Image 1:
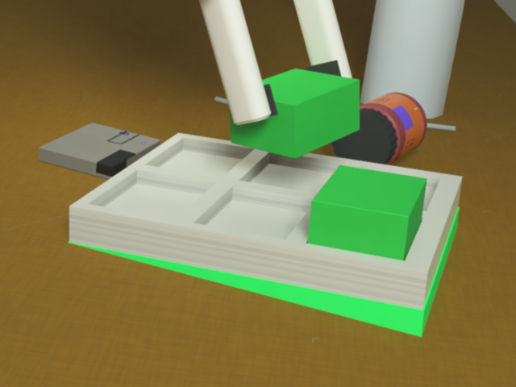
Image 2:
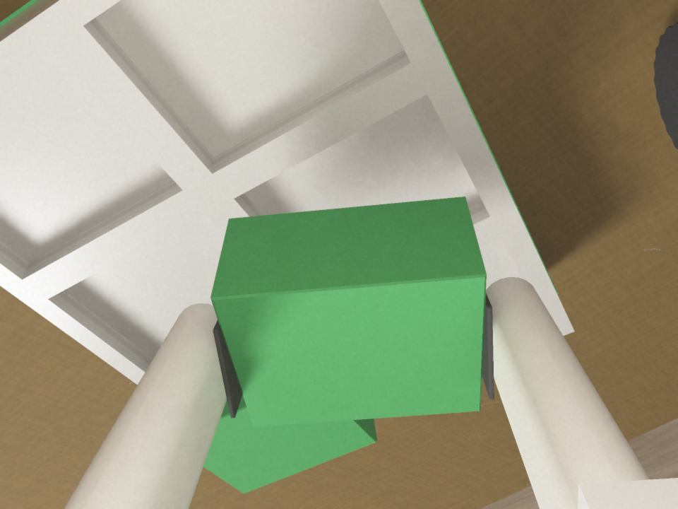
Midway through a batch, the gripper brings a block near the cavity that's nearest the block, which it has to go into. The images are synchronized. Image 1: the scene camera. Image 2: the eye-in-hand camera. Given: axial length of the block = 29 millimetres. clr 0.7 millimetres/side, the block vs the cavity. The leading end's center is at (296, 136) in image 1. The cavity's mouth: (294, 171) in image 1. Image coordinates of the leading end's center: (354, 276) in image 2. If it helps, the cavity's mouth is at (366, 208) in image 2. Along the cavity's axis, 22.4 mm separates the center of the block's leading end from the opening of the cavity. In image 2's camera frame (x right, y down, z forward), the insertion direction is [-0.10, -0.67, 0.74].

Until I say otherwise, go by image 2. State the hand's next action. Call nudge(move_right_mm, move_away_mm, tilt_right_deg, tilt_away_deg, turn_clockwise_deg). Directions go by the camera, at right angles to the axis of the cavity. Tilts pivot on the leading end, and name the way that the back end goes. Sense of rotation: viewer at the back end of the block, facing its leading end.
nudge(6.5, -3.9, 5, 3, -23)
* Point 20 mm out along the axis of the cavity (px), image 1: (296, 136)
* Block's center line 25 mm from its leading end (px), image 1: (295, 92)
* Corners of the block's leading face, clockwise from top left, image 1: (231, 143), (296, 116), (359, 130), (295, 159)
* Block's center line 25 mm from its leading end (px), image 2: (356, 348)
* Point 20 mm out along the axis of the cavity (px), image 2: (376, 254)
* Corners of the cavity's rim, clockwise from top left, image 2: (233, 198), (427, 94), (490, 216), (319, 296)
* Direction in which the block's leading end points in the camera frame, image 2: [0.00, -0.64, 0.77]
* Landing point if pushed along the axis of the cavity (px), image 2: (346, 222)
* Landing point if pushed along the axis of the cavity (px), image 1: (293, 175)
